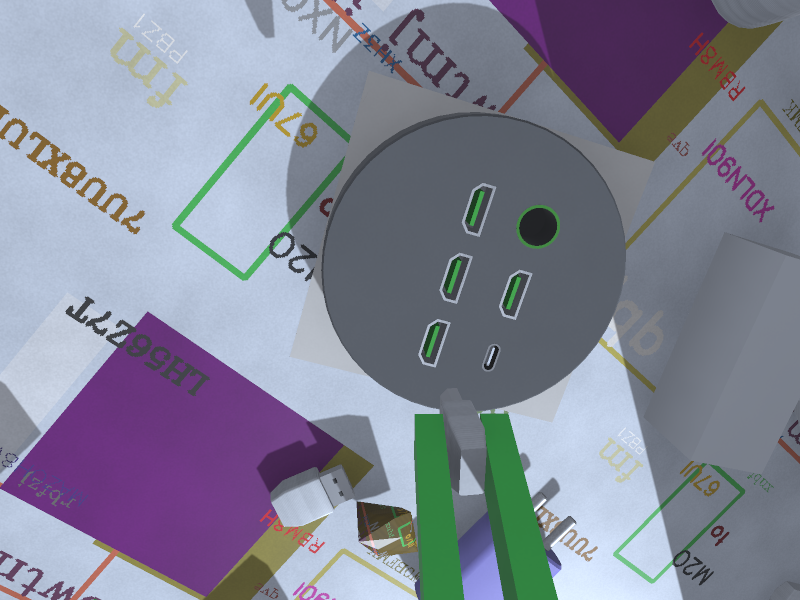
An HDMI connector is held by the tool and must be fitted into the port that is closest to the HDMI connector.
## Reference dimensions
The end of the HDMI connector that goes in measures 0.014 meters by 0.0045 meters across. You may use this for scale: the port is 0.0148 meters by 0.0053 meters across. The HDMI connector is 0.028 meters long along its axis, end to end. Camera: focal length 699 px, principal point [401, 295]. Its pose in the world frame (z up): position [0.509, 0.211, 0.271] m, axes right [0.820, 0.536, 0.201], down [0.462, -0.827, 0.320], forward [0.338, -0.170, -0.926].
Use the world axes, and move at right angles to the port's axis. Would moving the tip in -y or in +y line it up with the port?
+y
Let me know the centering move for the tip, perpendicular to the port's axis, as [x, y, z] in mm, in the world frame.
[-0.8, 3.3, 0.0]
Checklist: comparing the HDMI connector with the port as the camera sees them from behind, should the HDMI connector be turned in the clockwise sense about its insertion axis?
Yes
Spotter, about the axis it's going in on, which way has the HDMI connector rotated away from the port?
Counterclockwise
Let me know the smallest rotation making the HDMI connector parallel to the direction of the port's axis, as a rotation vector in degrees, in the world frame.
[-1, -6, 0]
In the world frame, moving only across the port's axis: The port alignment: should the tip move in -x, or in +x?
-x
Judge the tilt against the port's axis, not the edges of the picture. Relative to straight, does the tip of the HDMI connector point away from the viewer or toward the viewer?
toward
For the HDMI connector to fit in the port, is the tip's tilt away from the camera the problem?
No
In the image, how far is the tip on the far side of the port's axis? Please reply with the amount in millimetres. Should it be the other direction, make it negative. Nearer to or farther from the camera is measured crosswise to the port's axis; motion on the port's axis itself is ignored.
2.7
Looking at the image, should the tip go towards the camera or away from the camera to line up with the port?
Towards
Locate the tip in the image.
[447, 410]
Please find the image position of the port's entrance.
[433, 342]
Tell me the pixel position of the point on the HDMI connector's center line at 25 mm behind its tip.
[469, 464]
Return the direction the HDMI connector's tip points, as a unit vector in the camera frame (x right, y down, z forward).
[-0.15, -0.36, 0.92]
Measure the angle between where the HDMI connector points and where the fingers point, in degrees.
8 degrees
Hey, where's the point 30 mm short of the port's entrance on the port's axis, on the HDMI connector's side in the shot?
[445, 379]
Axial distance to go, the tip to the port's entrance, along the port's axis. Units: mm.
44.1 mm
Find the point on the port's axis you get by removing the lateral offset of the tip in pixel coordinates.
[451, 400]
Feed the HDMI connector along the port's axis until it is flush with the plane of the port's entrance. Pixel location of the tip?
[429, 351]
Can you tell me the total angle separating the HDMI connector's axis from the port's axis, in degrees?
6 degrees
